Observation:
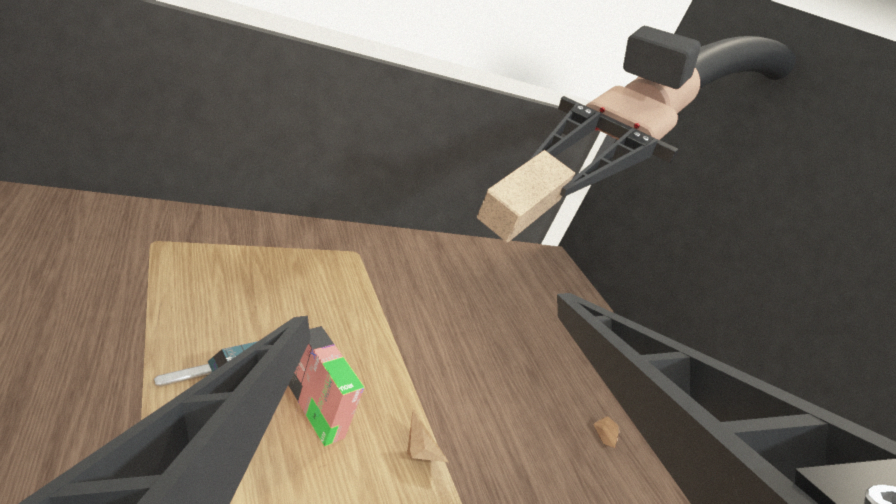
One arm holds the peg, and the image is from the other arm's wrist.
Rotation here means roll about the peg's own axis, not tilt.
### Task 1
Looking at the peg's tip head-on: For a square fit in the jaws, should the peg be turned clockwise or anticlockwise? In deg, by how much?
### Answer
10° anticlockwise
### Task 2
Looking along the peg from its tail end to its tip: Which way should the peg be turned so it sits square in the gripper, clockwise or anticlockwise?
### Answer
clockwise
